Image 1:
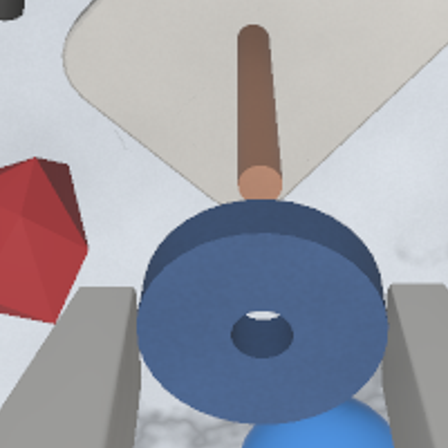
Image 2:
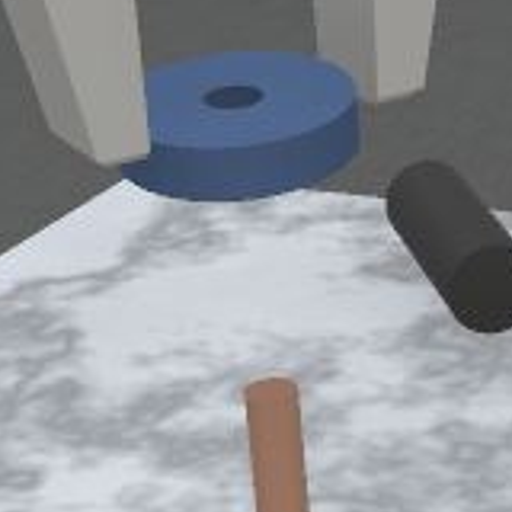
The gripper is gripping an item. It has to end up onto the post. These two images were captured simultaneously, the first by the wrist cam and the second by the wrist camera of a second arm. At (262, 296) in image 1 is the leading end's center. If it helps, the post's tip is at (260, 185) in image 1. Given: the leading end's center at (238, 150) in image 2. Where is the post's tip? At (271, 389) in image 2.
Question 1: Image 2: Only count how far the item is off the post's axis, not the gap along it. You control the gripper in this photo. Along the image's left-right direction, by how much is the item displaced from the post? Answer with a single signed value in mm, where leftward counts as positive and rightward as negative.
+1.1 mm
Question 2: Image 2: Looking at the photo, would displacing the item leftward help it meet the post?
No
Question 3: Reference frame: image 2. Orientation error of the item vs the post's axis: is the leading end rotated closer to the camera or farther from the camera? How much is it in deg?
Farther, 5.1°
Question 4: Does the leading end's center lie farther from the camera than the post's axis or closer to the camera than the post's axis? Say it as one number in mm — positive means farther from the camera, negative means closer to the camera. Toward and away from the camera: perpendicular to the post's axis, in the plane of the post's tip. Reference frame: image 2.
+1.4
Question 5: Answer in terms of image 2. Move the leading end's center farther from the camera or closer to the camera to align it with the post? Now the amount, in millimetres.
Closer, 1.4 mm
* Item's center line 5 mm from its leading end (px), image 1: (262, 324)
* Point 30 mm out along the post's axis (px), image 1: (266, 303)
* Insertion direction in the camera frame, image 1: [-0.03, -0.43, 0.90]
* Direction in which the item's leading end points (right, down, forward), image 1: [0.01, -0.51, 0.86]
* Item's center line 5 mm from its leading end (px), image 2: (234, 111)
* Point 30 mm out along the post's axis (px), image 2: (248, 161)
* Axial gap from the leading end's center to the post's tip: 31.0 mm
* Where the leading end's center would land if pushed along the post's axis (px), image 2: (262, 385)
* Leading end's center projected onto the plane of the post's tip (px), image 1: (257, 175)
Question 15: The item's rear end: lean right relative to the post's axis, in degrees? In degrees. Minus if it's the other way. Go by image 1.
-2.4
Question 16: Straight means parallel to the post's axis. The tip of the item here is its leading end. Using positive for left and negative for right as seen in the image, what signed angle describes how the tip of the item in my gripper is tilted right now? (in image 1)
-2.4°
